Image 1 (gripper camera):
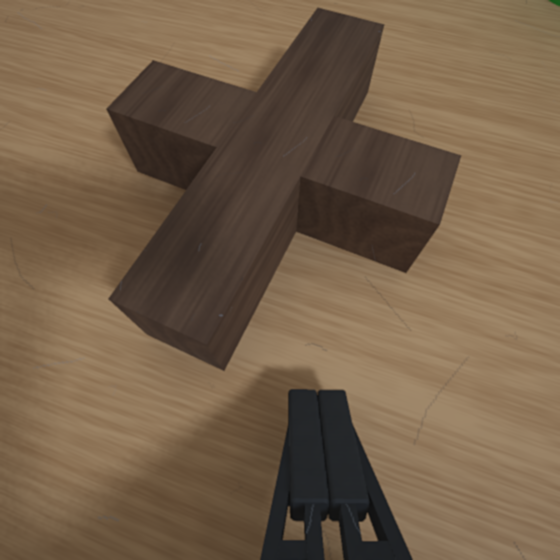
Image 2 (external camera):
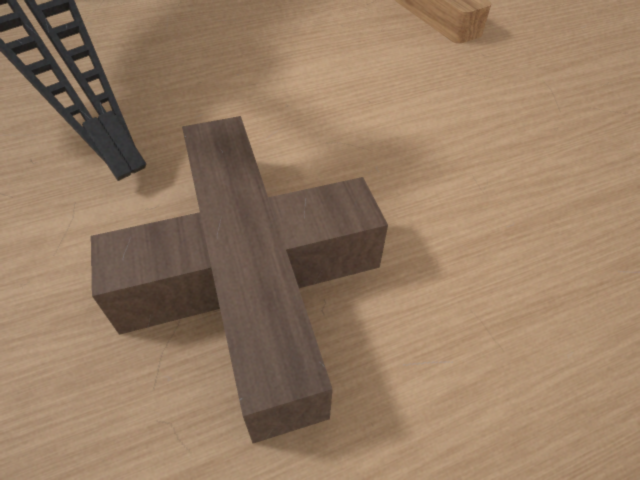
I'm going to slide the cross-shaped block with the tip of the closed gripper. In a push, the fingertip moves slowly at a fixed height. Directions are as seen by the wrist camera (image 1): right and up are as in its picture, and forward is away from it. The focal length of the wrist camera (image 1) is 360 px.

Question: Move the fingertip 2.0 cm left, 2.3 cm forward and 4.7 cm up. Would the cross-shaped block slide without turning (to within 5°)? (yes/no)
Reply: no

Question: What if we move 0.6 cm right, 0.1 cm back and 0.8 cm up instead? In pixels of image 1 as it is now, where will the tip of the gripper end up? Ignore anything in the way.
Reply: (338, 370)
